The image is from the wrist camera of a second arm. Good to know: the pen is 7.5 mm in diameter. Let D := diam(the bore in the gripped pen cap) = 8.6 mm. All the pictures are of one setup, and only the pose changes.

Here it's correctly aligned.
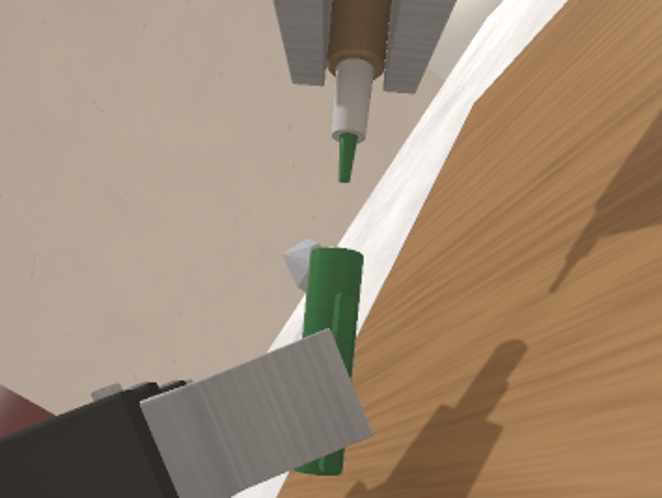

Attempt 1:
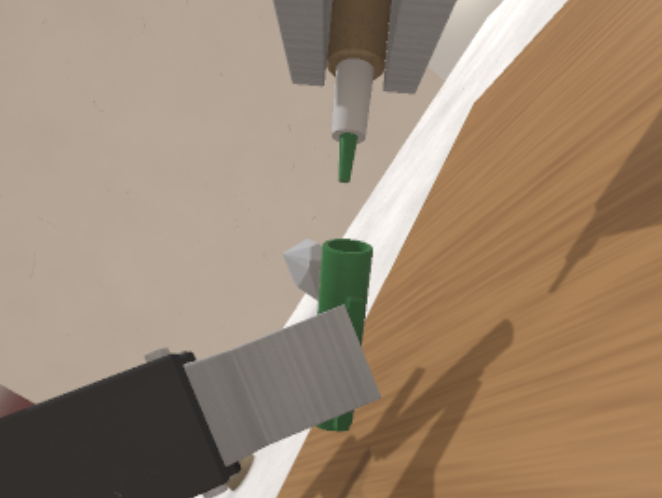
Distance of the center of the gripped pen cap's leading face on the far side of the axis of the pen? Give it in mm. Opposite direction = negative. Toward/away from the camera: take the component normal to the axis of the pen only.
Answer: 5
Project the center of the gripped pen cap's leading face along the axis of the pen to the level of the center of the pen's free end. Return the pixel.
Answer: (353, 191)

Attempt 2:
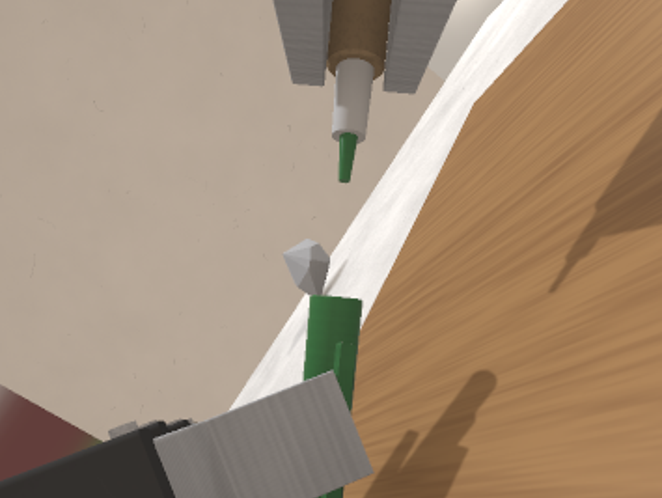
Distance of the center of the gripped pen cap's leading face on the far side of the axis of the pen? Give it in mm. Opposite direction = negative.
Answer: 2
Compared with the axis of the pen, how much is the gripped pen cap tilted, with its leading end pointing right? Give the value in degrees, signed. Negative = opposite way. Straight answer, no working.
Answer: 0
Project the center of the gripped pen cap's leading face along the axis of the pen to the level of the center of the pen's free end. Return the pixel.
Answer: (347, 184)

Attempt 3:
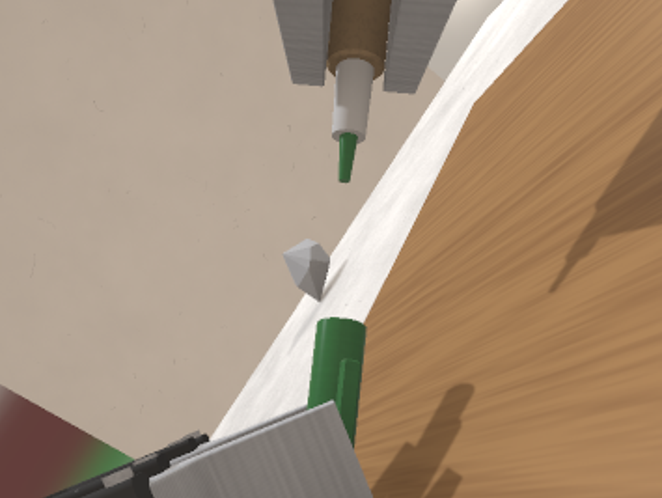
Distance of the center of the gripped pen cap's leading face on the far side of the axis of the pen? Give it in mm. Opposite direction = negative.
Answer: 7
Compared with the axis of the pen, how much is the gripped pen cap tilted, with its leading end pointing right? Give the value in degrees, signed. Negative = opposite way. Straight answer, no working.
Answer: 1
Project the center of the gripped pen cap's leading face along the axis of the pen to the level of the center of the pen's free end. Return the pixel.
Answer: (354, 194)

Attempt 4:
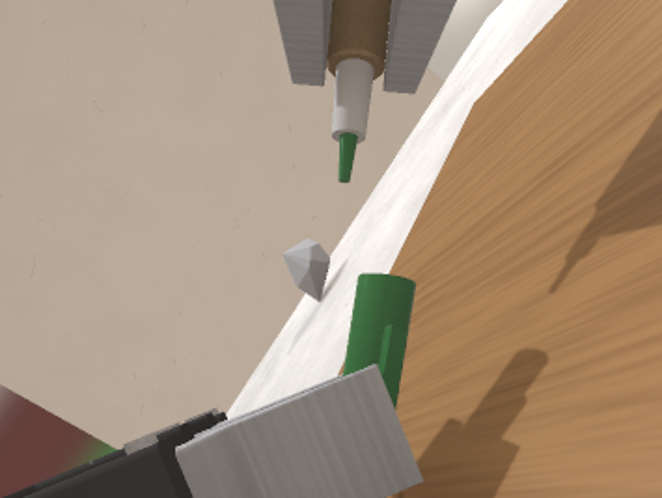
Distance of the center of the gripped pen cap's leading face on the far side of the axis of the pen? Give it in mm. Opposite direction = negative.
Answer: -8
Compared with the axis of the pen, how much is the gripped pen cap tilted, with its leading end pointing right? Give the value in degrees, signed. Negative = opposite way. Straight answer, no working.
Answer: 3
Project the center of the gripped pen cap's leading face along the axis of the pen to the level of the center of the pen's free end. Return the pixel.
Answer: (398, 169)
